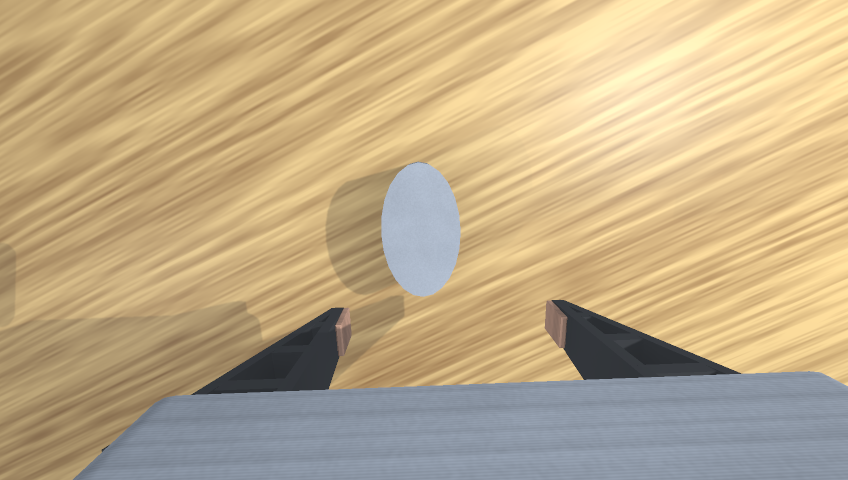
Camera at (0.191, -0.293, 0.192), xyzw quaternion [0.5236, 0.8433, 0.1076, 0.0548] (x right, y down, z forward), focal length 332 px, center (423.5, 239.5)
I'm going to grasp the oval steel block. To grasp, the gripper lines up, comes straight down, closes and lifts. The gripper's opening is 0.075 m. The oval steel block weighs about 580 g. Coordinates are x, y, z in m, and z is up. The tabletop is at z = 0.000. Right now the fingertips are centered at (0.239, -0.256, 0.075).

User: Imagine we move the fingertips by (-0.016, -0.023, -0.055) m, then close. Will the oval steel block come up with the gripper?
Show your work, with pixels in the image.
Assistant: Open fingertips: (343, 228) and (485, 224)
Their height above the table: 0.020 m
Way in: clear.
The fingers overlap it by 0.019 m from their tips.
Width at the pads: 0.037 m
Once gripped, the pads press on it head-on.
Weight: about 580 g
Center of mass: (420, 224), 0.001 m horizontally from the middle of where it's gripped
The pads can hold that.
Answer: Yes

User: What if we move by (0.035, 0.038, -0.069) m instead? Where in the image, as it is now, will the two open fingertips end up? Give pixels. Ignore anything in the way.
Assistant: (406, 339) and (526, 334)

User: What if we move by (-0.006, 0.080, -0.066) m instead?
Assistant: (498, 314) and (622, 309)

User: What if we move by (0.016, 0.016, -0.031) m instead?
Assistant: (379, 330) and (531, 325)

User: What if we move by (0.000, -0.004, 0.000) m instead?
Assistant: (341, 317) and (536, 310)

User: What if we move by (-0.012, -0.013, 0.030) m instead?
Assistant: (302, 319) and (565, 310)

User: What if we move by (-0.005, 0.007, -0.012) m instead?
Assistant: (377, 305) and (554, 299)

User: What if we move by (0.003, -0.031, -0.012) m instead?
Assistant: (284, 283) and (467, 277)

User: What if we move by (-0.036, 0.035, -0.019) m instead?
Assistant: (467, 264) and (640, 258)
